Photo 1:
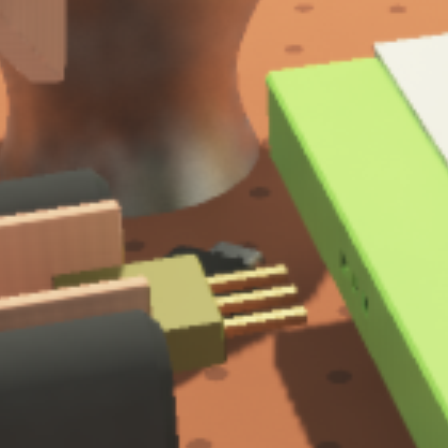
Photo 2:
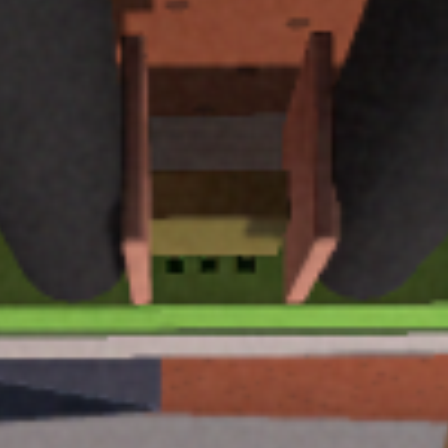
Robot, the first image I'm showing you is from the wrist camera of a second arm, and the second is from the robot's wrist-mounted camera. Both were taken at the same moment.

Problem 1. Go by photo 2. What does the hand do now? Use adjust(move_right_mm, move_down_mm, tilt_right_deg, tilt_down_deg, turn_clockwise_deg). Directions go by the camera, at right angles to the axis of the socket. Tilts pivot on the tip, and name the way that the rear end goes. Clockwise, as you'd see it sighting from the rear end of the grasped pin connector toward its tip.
adjust(0.2, 0.0, 0, 0, 0)
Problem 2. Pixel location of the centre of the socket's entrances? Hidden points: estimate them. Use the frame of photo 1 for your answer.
[354, 283]
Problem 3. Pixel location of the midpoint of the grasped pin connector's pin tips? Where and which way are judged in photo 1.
[295, 294]
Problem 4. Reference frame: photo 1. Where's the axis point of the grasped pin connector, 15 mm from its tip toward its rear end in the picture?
[174, 313]
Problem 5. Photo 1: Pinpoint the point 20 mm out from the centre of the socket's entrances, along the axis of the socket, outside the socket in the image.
[195, 309]
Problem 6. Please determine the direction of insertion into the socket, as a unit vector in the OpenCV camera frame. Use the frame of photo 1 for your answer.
[0.95, -0.16, 0.26]
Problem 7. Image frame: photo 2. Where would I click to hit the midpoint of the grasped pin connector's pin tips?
[210, 251]
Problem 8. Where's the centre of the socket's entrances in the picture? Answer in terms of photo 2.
[209, 263]
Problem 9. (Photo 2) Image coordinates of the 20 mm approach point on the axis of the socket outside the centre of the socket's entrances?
[215, 229]
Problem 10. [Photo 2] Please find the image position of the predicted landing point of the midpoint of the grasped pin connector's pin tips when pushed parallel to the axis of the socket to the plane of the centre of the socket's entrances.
[208, 263]
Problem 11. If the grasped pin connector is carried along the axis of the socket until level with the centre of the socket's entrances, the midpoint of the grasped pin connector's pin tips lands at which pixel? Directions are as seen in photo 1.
[354, 284]
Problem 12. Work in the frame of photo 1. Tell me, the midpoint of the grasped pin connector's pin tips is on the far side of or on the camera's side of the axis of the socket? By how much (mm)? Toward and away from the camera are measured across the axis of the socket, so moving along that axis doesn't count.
Camera's side, 0.2 mm
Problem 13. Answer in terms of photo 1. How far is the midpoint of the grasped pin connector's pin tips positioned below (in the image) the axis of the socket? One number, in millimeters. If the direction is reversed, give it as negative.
+0.1
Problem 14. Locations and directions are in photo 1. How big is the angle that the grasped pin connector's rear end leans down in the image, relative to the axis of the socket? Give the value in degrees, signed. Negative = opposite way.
0
